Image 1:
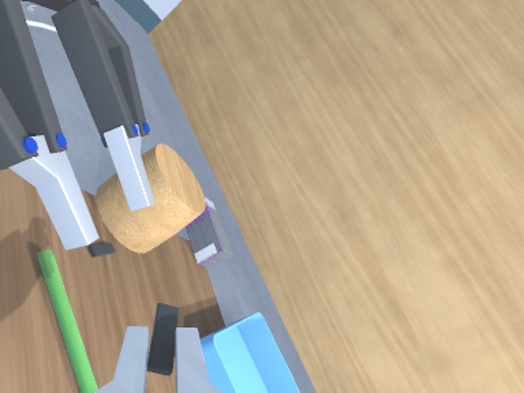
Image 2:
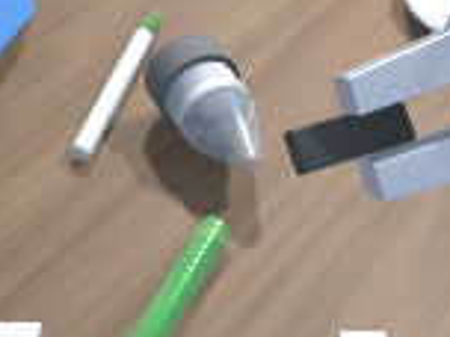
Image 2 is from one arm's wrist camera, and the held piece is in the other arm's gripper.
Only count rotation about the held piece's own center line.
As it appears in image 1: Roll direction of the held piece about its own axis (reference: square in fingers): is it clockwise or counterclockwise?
clockwise
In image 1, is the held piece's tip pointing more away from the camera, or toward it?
away
